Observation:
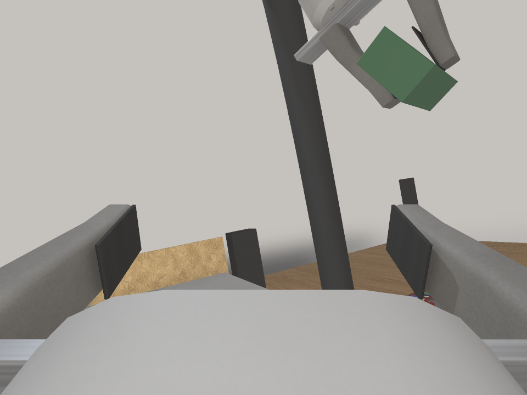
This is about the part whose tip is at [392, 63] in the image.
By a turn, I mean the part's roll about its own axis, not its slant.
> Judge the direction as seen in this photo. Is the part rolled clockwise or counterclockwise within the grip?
Counterclockwise
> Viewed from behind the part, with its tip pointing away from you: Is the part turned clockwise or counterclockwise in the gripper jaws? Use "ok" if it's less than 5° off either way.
Clockwise
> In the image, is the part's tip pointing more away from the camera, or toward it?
Toward
